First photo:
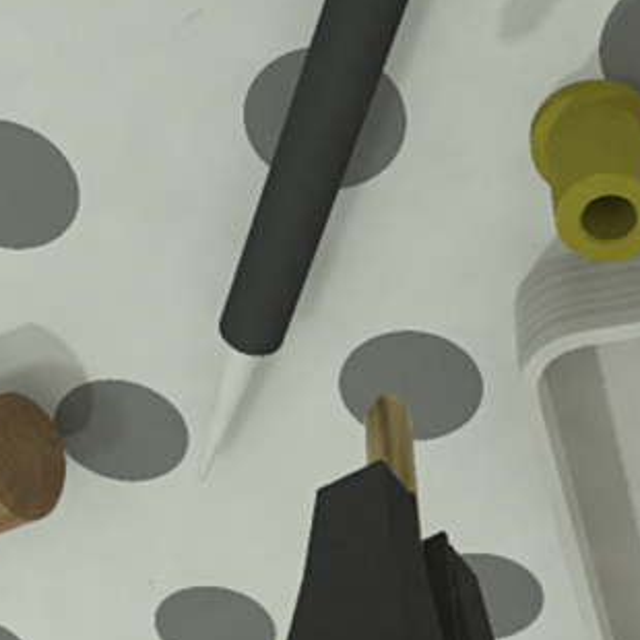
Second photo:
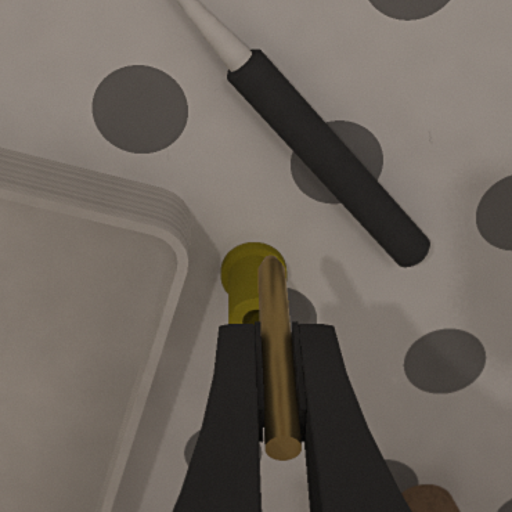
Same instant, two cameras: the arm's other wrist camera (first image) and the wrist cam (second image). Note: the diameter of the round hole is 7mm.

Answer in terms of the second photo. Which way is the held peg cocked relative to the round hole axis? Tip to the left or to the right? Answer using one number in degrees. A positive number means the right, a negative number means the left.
1

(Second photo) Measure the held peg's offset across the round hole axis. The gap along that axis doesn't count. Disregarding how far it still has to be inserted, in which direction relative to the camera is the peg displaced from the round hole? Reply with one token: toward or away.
toward

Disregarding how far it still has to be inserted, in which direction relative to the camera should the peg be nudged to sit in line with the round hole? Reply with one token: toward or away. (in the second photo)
away

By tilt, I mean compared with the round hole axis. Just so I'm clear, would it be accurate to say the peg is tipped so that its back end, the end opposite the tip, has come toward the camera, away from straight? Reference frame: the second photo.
No

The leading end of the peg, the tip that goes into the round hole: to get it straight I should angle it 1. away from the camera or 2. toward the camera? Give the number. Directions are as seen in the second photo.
1
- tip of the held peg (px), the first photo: (386, 402)
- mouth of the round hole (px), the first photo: (609, 220)
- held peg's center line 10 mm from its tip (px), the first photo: (390, 460)
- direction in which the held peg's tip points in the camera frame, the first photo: [0.00, -0.46, 0.89]
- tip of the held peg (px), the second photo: (270, 260)
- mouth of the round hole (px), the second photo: (256, 322)
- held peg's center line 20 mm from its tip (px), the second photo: (275, 335)
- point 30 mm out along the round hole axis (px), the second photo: (262, 420)
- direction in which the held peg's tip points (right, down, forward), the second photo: [0.00, -0.46, 0.89]
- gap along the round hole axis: 18.9 mm
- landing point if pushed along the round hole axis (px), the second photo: (265, 211)
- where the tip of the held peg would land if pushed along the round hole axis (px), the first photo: (393, 304)
